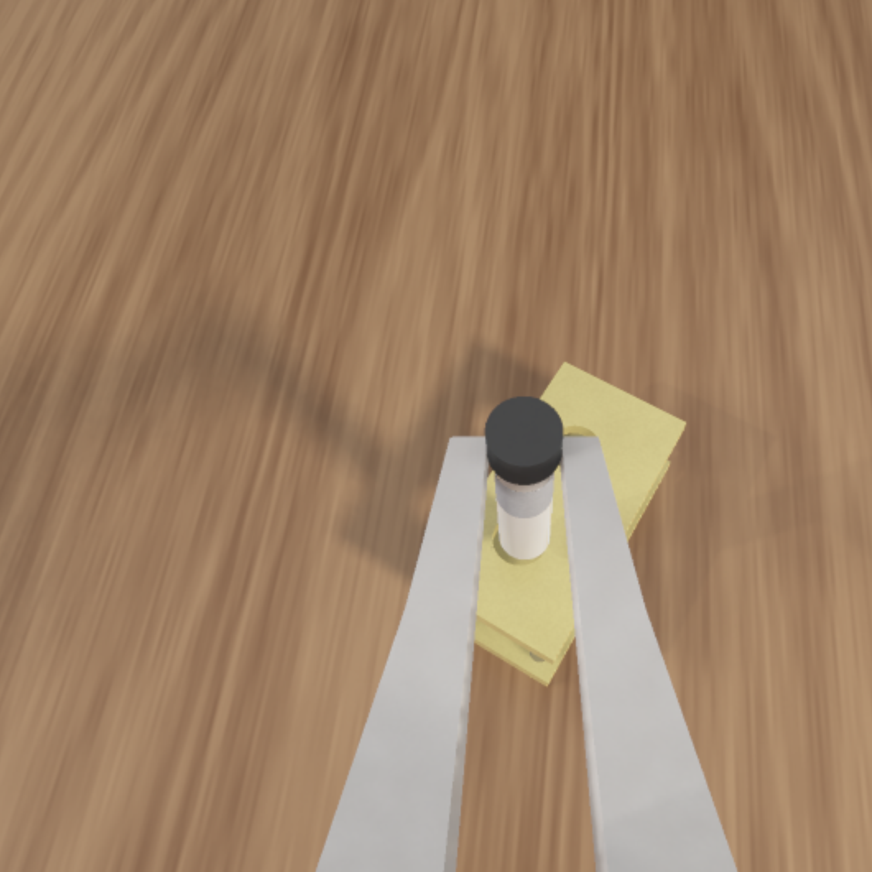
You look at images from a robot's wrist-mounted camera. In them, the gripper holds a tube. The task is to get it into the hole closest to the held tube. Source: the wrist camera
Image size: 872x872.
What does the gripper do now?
Shift the tube 1.0 mm left and 3.0 mm away from the camera. Then push it straight in.
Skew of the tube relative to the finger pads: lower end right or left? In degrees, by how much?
0 degrees
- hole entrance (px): x=519, y=539
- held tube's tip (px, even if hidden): x=524, y=536
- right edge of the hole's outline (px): x=547, y=541
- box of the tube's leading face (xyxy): [501, 515, 547, 558]
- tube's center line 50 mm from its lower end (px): x=524, y=439
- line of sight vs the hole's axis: 21 degrees
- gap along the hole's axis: 9.7 mm
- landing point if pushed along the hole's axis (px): x=523, y=551
